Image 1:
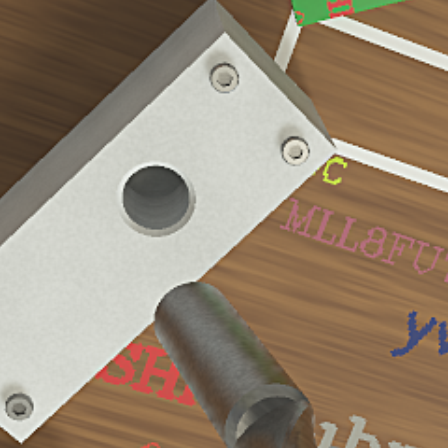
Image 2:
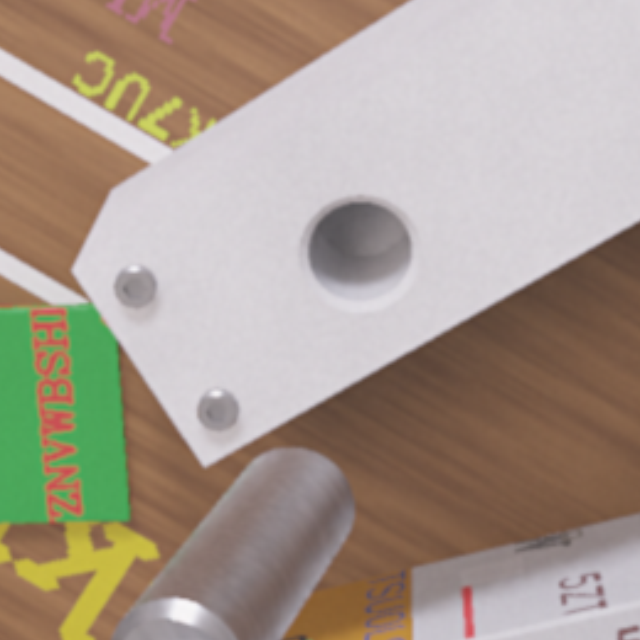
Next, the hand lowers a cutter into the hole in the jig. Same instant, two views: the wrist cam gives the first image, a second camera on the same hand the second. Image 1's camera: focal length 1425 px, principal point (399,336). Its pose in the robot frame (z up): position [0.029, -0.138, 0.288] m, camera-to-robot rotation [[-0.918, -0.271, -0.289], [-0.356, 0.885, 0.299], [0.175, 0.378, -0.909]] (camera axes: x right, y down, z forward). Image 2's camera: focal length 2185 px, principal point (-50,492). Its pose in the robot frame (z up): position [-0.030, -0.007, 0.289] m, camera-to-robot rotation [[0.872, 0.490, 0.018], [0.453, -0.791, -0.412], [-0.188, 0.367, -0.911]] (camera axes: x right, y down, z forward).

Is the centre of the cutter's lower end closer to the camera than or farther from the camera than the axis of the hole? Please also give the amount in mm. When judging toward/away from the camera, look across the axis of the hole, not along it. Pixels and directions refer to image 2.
Farther, 3.8 mm

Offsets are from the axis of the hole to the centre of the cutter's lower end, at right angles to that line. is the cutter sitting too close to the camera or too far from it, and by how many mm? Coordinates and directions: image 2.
too far from the camera, 3.8 mm

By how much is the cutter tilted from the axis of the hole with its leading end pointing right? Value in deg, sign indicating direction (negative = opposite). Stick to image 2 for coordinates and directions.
12

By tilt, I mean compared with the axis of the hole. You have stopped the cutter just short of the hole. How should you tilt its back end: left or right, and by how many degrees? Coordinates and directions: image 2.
Right, 12°

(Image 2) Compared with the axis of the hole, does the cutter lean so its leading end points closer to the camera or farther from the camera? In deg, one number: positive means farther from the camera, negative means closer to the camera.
1

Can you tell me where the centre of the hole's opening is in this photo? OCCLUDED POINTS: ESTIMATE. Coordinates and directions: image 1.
(156,199)

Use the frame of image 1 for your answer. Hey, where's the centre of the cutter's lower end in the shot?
(190,316)

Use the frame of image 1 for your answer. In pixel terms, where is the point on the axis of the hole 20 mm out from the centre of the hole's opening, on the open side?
(158,234)

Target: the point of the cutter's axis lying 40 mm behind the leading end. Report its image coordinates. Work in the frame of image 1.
(279,440)

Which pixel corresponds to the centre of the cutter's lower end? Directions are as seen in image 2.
(298,500)

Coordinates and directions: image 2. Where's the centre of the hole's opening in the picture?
(359,254)

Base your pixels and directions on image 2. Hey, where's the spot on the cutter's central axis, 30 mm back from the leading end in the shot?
(201,631)

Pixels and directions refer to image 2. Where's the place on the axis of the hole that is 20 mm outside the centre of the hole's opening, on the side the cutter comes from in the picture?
(356,304)

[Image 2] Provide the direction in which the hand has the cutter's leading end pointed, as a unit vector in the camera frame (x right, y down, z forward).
[0.38, -0.33, 0.86]

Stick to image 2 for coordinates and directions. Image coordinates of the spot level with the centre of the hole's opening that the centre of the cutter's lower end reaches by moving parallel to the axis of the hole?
(323,283)

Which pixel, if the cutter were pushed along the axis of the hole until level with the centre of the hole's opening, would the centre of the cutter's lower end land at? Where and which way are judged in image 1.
(174,176)
